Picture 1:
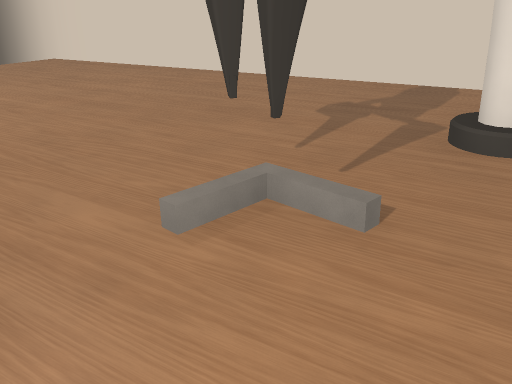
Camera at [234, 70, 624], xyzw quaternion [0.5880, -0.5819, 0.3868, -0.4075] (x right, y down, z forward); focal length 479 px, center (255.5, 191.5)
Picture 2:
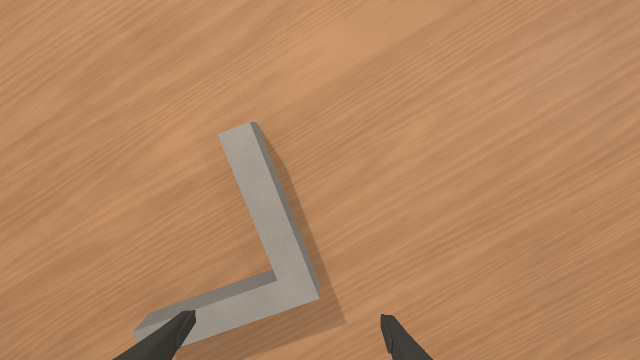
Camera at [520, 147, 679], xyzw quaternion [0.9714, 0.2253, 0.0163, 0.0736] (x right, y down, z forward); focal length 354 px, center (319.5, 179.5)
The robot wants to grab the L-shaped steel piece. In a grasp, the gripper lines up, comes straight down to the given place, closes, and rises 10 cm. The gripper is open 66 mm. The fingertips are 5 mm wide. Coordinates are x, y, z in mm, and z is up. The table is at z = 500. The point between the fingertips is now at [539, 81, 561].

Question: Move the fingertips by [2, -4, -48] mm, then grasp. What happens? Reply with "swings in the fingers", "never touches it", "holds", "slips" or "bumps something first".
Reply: holds

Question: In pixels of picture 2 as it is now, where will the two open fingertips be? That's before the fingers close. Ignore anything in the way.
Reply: [230, 273] and [364, 276]

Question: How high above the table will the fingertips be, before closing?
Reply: 13 mm

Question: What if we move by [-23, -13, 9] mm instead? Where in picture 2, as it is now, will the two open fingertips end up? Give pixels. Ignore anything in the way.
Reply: [108, 335] and [306, 339]

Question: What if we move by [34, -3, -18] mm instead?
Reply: [283, 332] and [442, 335]
